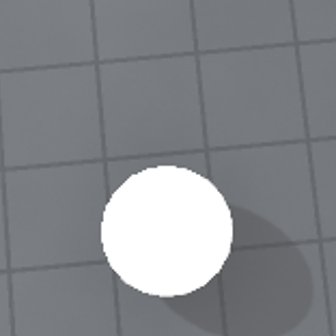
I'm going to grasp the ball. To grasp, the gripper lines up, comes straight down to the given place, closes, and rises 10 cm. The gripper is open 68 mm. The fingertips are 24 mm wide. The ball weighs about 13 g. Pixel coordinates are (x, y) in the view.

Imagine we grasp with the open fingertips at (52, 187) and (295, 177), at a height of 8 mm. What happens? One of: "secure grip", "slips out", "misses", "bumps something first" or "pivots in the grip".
secure grip
